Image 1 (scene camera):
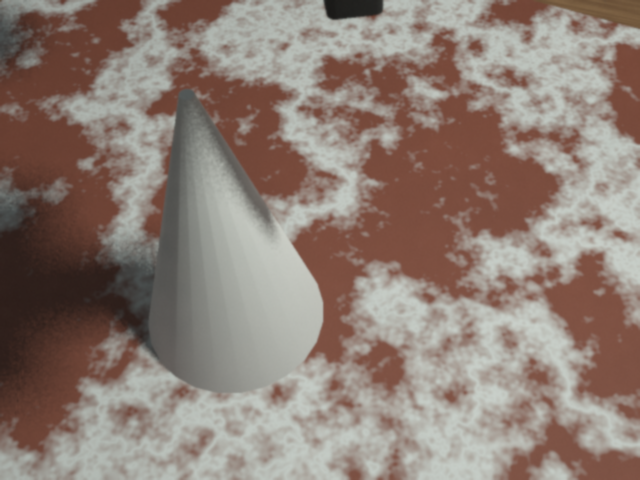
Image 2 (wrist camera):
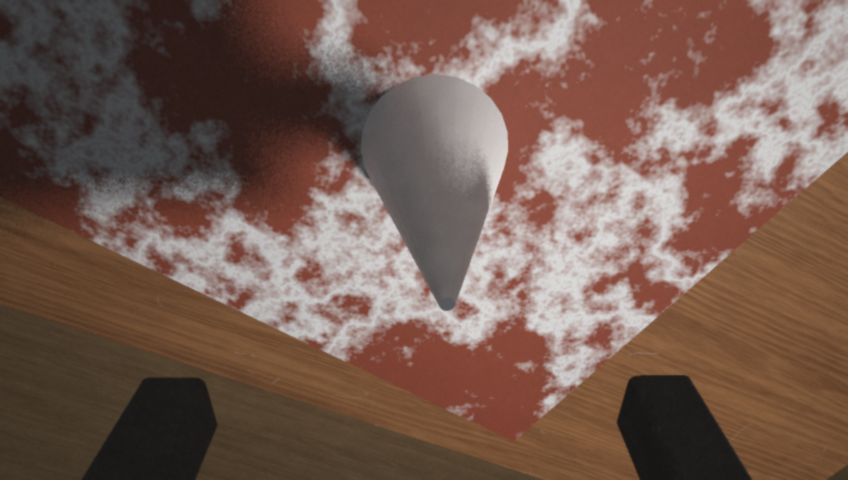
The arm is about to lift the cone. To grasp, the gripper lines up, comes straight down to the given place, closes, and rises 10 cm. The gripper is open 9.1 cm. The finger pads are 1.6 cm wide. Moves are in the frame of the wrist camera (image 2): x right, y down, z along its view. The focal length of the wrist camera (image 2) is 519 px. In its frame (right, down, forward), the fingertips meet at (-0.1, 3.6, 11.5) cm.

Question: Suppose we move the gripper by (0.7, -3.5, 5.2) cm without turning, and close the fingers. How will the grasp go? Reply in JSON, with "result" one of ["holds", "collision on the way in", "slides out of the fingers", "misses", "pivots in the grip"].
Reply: {"result": "holds"}

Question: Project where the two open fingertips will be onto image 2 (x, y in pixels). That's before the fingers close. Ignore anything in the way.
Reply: (301, 245) and (583, 244)

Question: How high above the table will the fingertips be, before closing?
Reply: 8.3 cm

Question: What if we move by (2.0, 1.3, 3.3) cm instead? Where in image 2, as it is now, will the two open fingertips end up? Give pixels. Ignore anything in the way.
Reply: (329, 412) and (646, 410)
